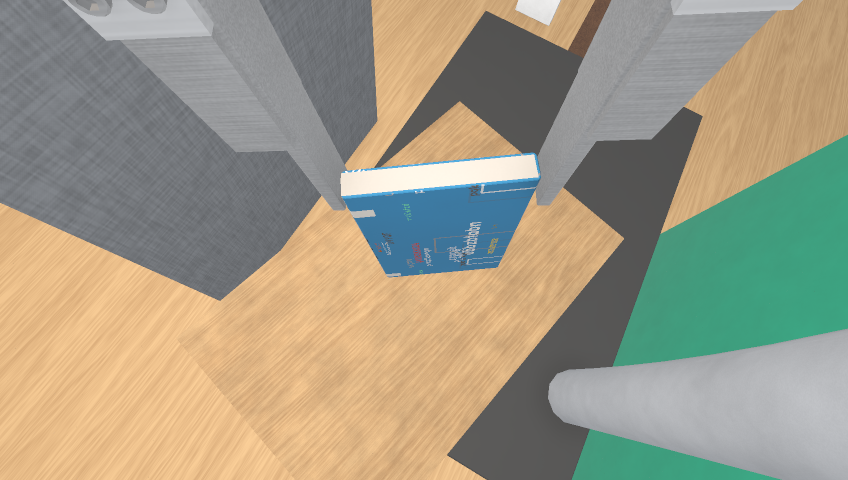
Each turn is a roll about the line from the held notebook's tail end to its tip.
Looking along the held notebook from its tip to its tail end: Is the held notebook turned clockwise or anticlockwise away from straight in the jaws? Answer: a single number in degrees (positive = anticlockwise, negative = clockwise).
-4

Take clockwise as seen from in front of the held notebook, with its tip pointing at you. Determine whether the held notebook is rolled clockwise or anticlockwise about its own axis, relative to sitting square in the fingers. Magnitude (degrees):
clockwise, 4 degrees

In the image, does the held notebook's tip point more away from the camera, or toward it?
away

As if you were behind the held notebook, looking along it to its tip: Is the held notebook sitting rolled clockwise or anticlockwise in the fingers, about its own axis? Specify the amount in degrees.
anticlockwise, 4 degrees
